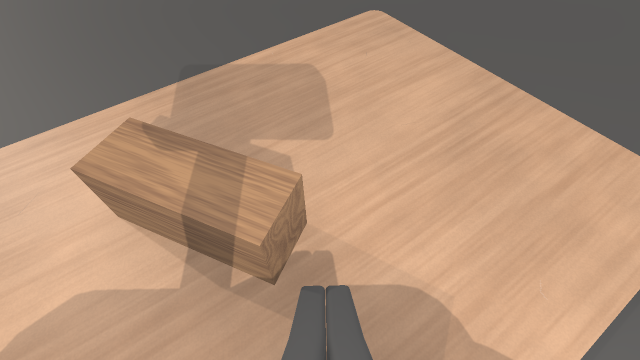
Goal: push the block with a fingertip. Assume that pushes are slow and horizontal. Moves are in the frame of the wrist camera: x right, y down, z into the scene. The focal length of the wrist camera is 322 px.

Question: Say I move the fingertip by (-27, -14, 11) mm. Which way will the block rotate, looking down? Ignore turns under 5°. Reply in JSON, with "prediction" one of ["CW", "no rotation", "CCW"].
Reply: {"prediction": "no rotation"}
